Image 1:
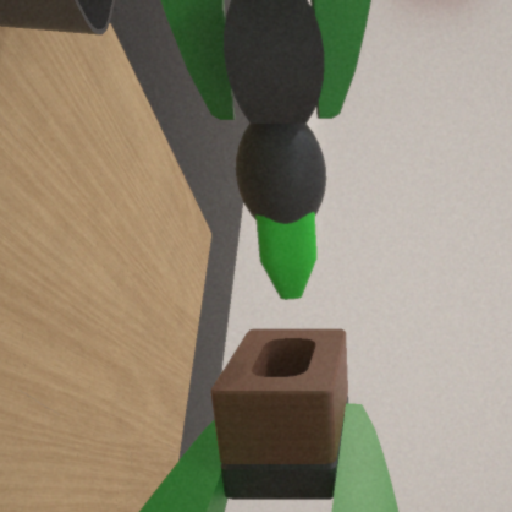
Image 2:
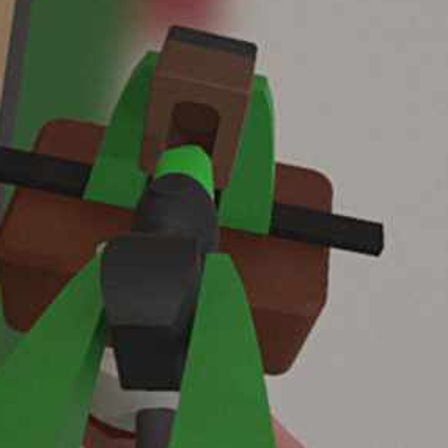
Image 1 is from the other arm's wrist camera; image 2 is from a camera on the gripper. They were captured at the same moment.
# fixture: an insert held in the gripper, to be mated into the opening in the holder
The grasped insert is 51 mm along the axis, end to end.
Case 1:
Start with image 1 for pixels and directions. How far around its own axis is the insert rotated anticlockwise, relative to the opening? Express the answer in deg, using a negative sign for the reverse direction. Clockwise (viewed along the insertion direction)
13
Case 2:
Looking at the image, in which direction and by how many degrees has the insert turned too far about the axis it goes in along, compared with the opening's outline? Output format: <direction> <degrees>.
counterclockwise 13
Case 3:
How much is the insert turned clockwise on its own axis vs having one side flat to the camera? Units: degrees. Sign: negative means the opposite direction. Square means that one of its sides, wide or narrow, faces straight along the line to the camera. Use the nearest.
-2
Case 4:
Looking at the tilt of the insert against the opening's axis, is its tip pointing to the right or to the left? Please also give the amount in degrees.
0°
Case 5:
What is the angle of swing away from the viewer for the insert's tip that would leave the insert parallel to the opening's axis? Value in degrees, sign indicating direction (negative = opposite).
0
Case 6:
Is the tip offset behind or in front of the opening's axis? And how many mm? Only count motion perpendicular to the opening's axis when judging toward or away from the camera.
2.3 mm behind
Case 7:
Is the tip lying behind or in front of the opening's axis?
behind
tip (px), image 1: [290, 293]
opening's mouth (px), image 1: [285, 356]
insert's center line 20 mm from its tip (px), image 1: [282, 189]
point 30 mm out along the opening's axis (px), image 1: [273, 204]
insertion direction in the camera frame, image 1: [0.00, 0.94, 0.35]
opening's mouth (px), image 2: [192, 134]
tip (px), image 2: [192, 158]
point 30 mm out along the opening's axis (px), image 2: [170, 223]
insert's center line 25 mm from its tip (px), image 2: [173, 240]
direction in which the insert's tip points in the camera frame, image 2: [0.02, -0.57, 0.82]
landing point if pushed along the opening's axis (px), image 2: [200, 126]
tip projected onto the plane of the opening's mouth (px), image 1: [294, 350]
